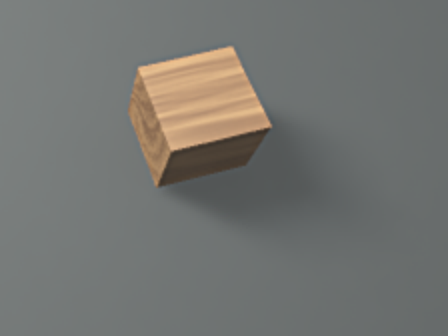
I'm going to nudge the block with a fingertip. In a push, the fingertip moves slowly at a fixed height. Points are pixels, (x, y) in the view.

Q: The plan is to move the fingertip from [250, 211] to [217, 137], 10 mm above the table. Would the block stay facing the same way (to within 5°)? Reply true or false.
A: false
